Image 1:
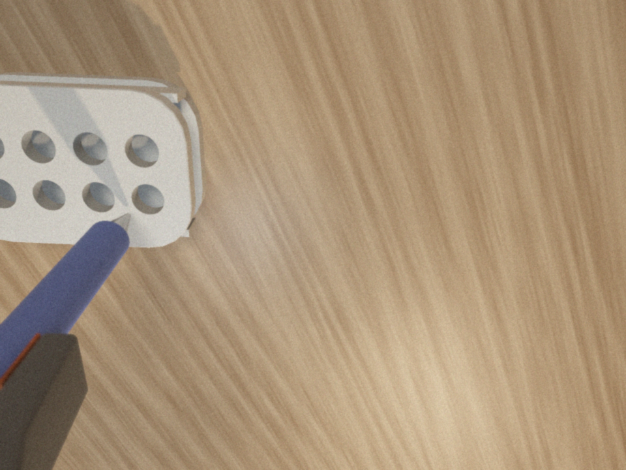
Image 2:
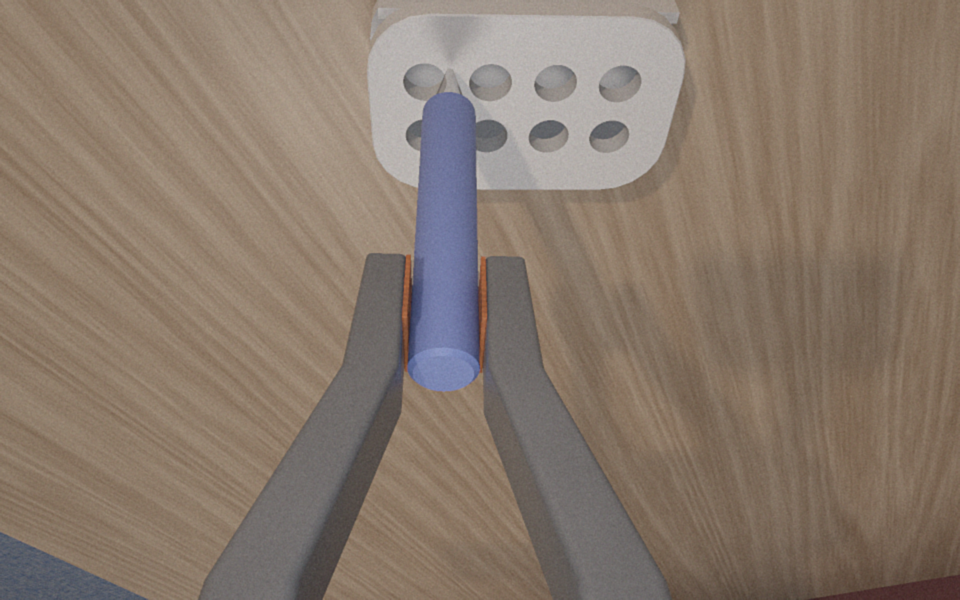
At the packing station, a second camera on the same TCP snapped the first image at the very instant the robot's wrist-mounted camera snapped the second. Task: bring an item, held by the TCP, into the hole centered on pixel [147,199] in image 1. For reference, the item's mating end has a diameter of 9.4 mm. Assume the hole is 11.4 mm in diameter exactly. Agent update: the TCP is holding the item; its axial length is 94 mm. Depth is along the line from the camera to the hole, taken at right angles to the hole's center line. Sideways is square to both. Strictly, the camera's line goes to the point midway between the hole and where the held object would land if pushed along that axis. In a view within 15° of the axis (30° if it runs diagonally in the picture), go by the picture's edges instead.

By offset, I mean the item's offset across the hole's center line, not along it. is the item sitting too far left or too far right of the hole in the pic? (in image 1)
too far left

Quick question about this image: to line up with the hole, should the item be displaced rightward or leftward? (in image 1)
It should be displaced rightward.

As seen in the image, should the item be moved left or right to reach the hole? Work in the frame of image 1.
Right

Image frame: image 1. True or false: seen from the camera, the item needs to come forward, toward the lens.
True

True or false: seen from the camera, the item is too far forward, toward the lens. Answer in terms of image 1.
False
